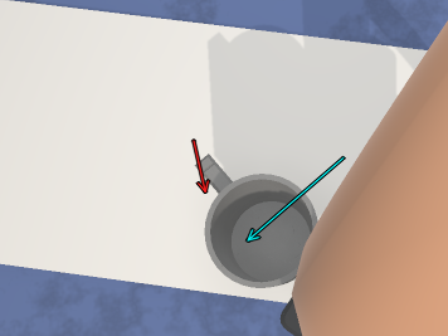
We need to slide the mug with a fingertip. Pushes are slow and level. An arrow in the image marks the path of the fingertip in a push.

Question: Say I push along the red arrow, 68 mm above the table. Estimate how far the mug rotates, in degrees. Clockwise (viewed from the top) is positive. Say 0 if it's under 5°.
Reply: -15

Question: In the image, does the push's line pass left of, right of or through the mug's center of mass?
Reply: Left of it

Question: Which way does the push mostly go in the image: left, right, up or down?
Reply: down
